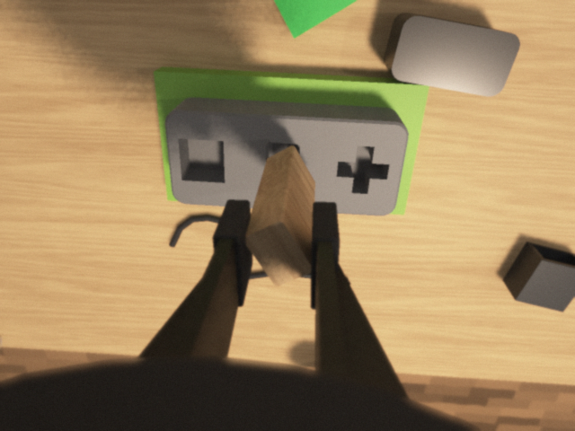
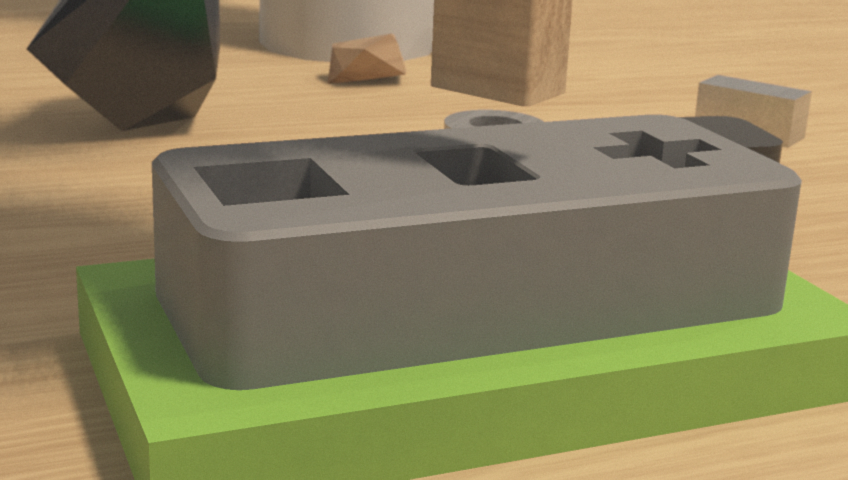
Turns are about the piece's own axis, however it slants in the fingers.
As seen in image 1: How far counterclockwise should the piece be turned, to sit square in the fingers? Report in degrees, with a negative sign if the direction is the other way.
-29.6

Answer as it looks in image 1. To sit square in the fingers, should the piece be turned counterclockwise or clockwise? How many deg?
clockwise, 29.6 degrees

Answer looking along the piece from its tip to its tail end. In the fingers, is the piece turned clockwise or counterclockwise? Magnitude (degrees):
clockwise, 29.6 degrees

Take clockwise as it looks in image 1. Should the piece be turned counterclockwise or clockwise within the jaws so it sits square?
clockwise
